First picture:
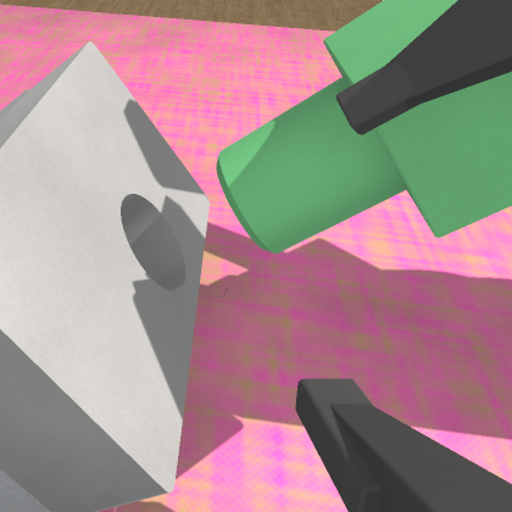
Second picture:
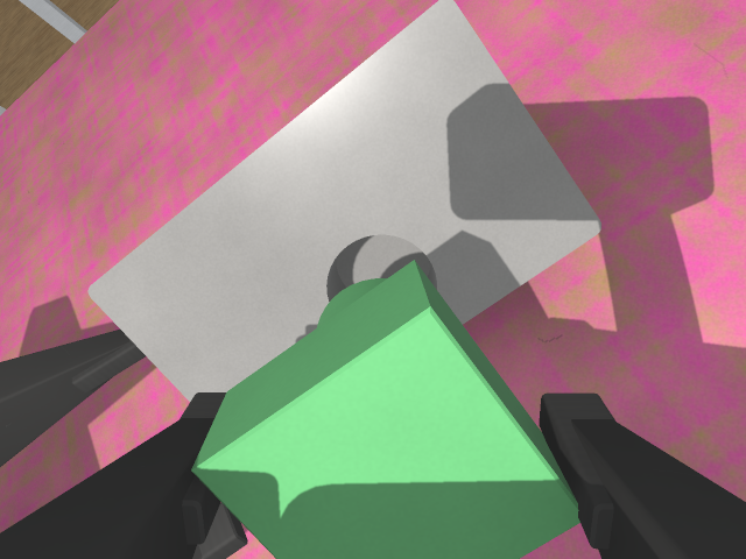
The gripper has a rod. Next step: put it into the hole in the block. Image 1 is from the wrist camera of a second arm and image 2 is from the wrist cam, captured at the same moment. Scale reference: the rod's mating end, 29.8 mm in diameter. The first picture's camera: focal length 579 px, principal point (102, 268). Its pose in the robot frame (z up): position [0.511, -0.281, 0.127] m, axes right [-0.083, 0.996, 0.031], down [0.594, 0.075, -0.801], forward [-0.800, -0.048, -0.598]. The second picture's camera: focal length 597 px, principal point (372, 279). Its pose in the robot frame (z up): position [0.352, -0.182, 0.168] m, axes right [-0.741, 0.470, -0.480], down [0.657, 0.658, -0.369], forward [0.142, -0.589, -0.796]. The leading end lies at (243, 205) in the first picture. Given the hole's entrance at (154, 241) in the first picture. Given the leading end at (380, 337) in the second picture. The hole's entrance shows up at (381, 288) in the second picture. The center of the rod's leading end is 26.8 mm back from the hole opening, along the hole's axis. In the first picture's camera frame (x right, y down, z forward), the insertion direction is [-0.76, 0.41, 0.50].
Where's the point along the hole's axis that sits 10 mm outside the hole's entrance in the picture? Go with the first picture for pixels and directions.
(184, 225)
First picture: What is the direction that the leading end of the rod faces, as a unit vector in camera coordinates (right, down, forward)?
[-0.78, 0.44, 0.45]
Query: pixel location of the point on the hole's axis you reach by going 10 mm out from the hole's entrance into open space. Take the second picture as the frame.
(381, 301)
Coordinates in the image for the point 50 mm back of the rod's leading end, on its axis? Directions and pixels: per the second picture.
(391, 461)
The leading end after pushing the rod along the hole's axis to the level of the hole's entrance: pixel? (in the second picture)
(382, 297)
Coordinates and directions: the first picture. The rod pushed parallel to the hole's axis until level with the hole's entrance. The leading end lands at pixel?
(158, 250)
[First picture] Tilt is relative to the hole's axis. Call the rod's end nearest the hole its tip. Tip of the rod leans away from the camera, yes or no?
No
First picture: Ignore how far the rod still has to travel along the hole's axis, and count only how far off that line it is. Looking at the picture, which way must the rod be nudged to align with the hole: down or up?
Up
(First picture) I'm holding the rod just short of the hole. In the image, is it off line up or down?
down
